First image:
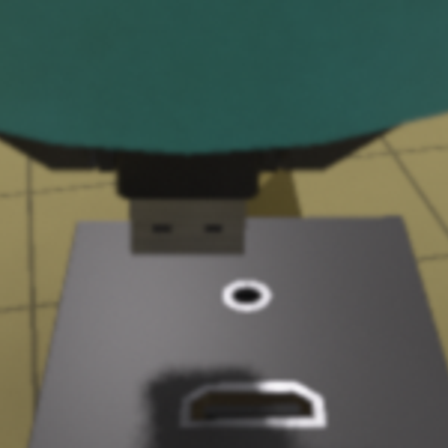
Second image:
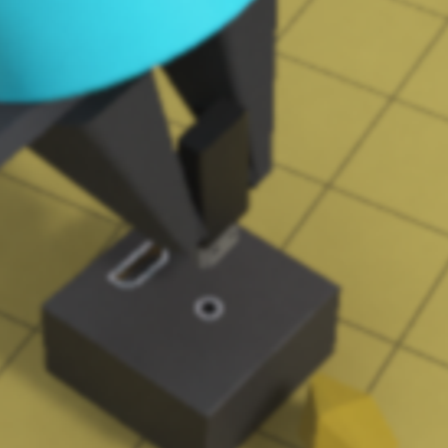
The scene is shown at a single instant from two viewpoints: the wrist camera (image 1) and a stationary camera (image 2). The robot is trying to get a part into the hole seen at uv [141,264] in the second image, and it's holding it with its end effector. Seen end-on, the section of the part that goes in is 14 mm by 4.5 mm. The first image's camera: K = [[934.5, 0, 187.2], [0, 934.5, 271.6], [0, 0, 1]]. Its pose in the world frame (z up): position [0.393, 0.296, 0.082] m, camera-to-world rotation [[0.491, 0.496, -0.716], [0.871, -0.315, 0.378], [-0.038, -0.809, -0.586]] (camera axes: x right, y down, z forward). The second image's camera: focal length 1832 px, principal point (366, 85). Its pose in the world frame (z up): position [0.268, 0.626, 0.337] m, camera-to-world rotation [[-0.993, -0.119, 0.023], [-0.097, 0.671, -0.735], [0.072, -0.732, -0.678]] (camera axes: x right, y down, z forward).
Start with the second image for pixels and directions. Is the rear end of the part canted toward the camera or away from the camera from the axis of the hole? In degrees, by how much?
toward, 1°

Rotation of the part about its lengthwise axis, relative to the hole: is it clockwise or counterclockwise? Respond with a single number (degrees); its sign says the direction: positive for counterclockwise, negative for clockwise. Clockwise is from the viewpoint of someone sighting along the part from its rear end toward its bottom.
1

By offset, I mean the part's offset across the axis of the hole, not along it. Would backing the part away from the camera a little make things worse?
No

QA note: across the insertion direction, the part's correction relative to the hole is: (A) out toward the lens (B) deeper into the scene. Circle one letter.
B

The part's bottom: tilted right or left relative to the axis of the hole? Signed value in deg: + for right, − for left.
2

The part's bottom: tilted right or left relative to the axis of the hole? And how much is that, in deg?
right, 2°

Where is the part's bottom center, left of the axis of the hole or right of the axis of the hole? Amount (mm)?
right, 17.8 mm

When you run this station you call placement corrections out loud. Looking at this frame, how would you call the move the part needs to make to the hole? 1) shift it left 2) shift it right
1
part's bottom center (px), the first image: (187, 245)
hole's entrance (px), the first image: (251, 404)
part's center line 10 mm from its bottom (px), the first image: (187, 177)
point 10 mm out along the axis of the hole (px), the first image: (251, 339)
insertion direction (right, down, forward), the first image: [0.04, 0.81, 0.59]
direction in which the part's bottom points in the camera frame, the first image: [0.00, 0.80, 0.61]
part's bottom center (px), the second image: (217, 249)
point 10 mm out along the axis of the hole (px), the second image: (141, 236)
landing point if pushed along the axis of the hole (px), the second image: (216, 281)
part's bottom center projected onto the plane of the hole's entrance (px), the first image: (190, 315)
